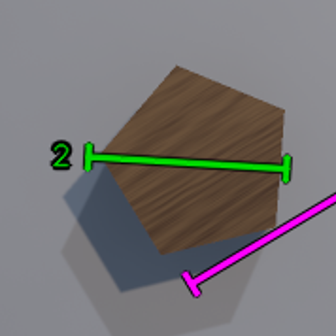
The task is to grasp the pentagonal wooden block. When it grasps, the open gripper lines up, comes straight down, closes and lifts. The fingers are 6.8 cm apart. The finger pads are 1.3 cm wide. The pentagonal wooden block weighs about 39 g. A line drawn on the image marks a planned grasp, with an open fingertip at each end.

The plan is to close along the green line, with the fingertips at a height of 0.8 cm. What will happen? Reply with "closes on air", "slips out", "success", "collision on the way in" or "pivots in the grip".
success
